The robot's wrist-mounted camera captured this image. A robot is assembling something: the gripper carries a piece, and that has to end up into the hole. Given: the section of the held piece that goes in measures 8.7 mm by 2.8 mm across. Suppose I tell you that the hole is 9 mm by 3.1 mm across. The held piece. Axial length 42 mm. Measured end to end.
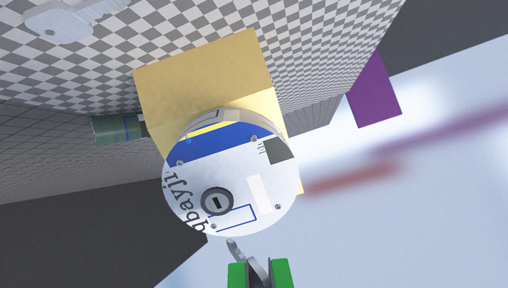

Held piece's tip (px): [228, 240]
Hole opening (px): [217, 202]
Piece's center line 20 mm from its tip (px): [245, 263]
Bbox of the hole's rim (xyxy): [211, 196, 222, 209]
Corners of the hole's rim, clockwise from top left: [211, 198], [216, 196], [222, 207], [217, 209]
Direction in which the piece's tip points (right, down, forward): [-0.52, -0.27, 0.81]
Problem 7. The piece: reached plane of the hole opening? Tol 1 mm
No
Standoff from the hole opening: 15.4 mm
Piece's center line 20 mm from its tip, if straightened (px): [227, 271]
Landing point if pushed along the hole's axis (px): [229, 221]
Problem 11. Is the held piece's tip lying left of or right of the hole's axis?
Right
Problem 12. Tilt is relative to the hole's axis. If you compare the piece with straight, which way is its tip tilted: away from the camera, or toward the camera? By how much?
Away from the camera, 9.5 degrees
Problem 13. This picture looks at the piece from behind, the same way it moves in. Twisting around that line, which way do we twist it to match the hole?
Counterclockwise.
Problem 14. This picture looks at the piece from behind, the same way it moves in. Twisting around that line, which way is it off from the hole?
Clockwise.
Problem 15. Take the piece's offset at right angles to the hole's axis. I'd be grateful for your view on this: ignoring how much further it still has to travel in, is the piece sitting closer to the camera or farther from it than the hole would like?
farther
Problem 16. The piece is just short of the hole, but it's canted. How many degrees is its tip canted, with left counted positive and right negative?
+26.3°
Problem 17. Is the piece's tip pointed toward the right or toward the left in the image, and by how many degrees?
Toward the left, 26.3°
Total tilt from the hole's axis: 27.9°
